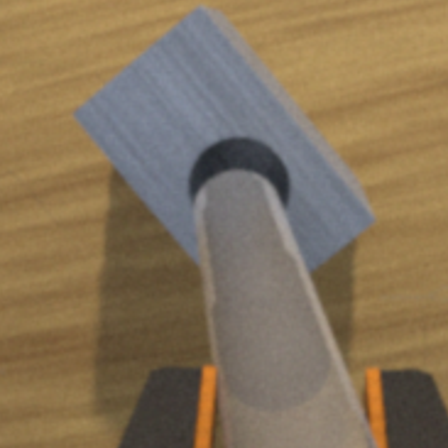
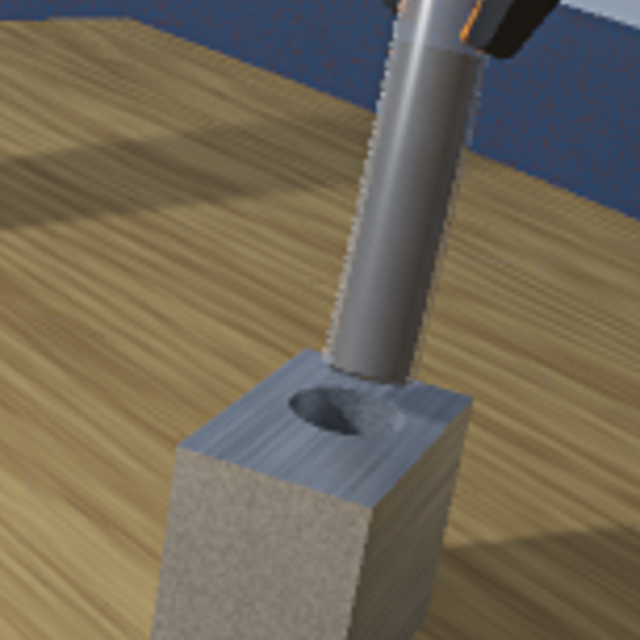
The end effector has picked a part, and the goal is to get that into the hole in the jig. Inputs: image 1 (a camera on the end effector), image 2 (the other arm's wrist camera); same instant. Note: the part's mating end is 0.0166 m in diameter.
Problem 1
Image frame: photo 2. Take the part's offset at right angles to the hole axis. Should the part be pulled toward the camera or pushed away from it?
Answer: pulled

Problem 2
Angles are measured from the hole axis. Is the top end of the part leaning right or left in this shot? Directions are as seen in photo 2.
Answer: Right.

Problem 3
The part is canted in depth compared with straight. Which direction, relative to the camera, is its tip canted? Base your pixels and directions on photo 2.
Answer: Toward the camera

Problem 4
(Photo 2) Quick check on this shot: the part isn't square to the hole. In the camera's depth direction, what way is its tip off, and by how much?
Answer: Toward the camera, 13°

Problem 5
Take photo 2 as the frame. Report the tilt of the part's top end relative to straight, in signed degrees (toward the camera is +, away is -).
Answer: -13°

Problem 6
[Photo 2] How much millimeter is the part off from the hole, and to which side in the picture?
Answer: 2.5 mm to the right
